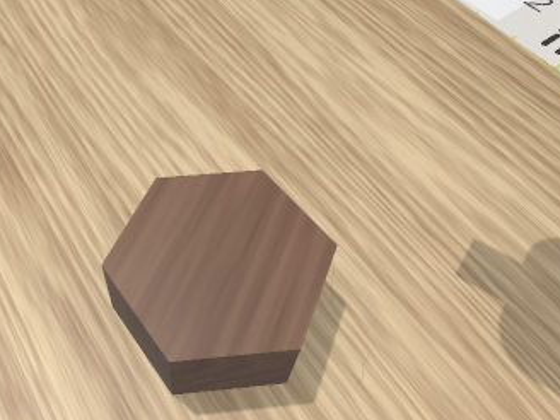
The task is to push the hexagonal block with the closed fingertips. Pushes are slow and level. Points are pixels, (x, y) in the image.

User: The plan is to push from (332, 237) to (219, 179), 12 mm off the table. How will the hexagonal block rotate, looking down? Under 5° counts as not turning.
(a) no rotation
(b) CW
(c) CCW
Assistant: c
